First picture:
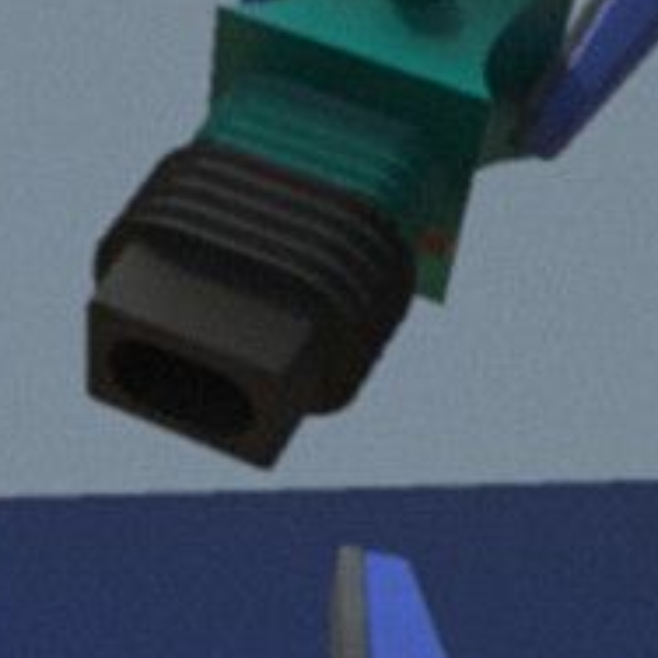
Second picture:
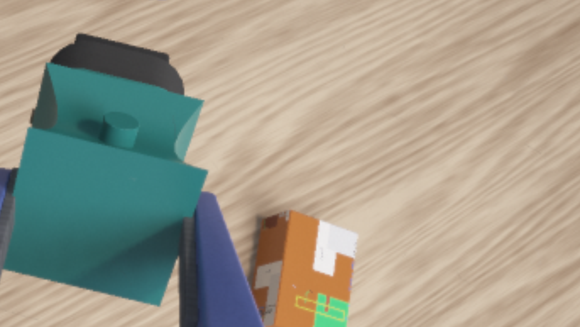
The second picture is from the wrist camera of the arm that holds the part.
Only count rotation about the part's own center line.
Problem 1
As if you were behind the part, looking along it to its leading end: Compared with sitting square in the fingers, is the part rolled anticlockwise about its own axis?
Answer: no

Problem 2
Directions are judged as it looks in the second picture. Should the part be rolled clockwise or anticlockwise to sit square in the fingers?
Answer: anticlockwise

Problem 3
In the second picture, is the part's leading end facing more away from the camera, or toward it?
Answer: away
